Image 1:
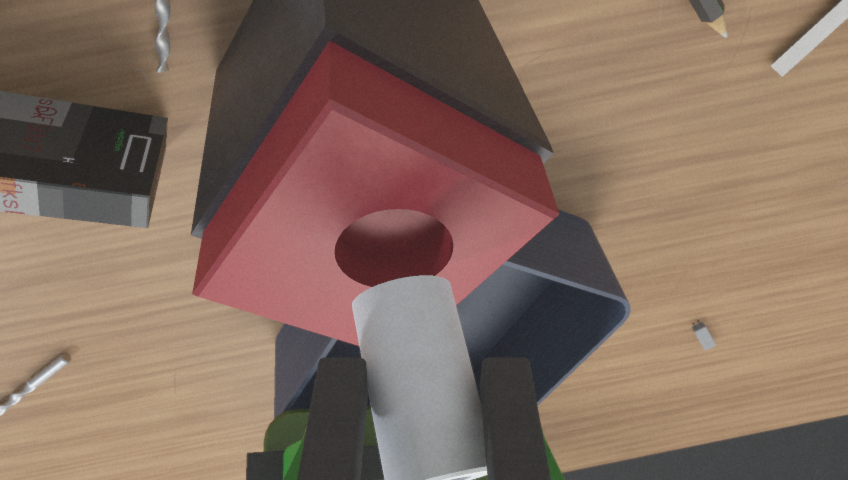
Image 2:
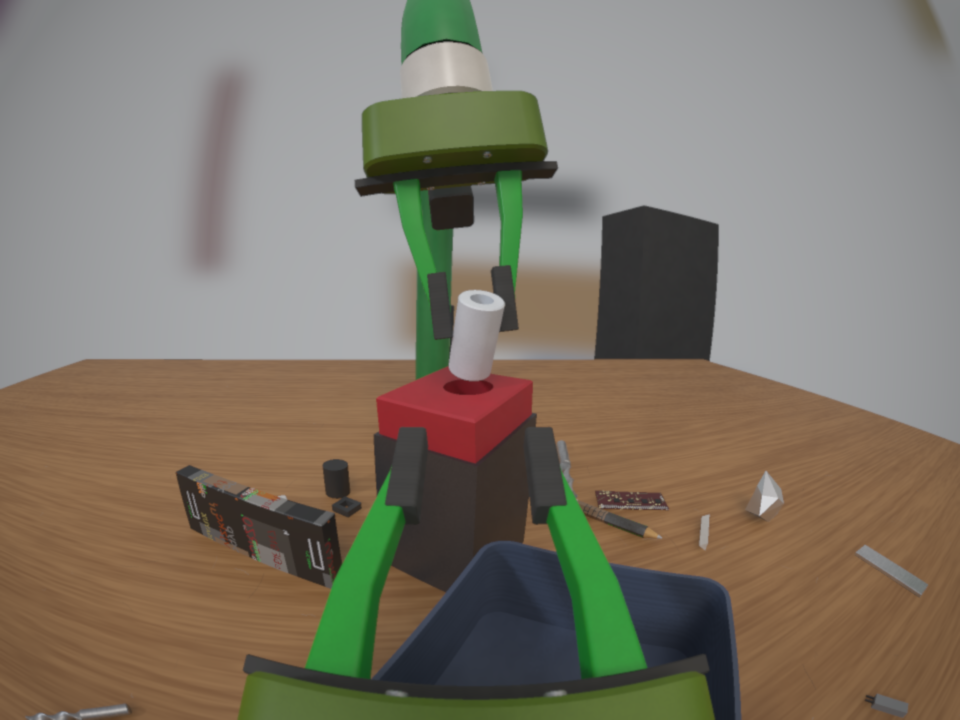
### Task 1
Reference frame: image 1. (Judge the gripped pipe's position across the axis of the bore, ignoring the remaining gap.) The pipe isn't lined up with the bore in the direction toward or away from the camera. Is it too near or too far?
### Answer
Too far
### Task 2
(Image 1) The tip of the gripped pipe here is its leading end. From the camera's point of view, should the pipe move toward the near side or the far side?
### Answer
Toward the near side.
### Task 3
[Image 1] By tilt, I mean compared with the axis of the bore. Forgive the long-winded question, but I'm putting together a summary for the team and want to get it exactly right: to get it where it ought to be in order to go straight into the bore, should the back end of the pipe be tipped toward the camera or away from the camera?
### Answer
Toward
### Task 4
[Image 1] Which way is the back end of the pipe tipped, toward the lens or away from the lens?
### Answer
Away from the lens
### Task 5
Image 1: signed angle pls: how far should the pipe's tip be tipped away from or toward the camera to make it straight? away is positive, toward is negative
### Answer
+18°
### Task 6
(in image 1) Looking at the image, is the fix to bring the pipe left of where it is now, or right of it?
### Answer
The fix is to bring it left.
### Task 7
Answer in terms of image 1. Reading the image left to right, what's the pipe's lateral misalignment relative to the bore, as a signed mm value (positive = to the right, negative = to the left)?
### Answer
+0.8 mm
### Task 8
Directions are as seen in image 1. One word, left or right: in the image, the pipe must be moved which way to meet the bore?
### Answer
left
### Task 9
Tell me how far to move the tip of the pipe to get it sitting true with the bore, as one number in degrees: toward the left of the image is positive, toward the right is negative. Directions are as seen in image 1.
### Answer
-7°
